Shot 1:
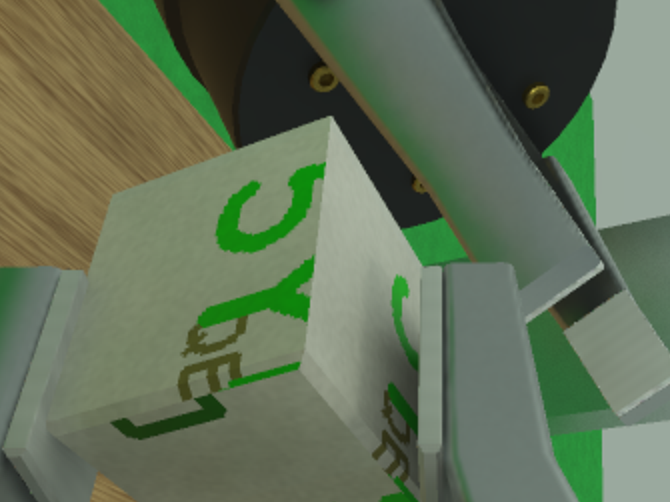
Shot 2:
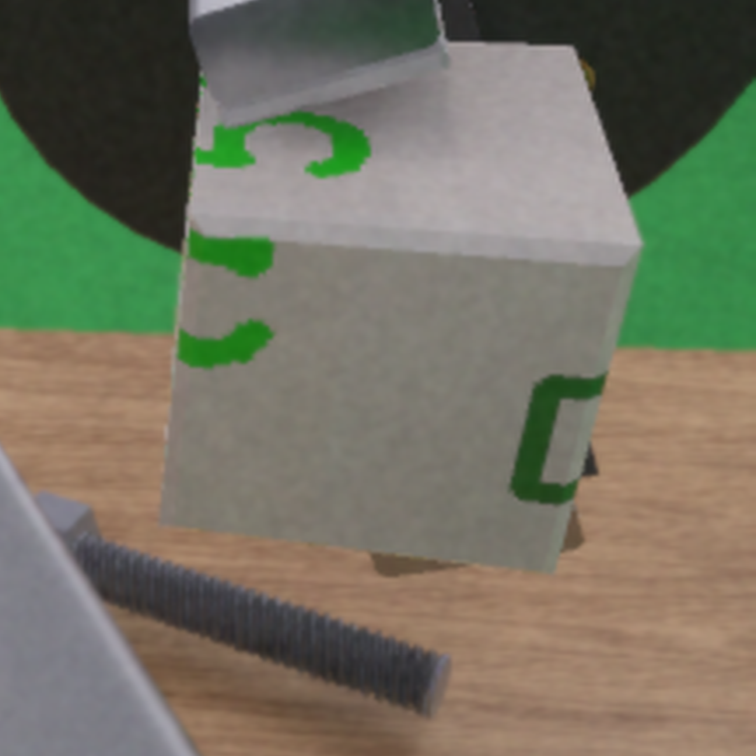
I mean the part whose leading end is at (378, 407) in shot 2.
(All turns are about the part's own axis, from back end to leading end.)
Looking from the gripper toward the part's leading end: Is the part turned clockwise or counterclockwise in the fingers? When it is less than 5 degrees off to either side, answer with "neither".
Counterclockwise
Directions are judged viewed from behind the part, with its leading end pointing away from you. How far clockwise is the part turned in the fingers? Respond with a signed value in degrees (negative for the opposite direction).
-22
